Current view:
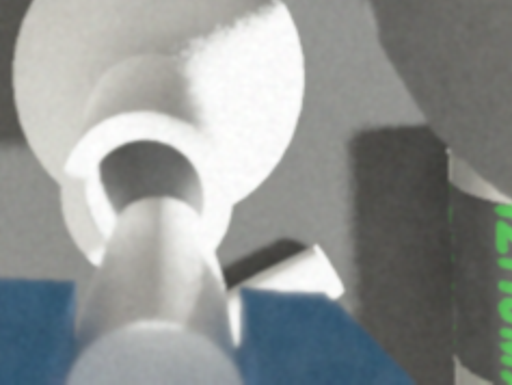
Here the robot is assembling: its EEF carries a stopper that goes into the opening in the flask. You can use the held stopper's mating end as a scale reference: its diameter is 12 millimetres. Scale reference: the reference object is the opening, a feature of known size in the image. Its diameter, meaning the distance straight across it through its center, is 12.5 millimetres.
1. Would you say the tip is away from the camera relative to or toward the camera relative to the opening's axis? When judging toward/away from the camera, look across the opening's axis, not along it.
away
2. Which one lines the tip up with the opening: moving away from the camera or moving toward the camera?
toward
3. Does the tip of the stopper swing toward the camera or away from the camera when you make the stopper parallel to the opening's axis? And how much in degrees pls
0.3 deg toward
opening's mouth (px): [145, 197]
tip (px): [158, 247]
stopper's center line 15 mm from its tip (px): [156, 313]
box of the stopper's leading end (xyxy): [108, 197, 208, 297]
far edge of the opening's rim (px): [141, 256]
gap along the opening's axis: 9 mm
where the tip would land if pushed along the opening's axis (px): [159, 215]
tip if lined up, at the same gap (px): [142, 228]
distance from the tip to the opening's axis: 2 mm
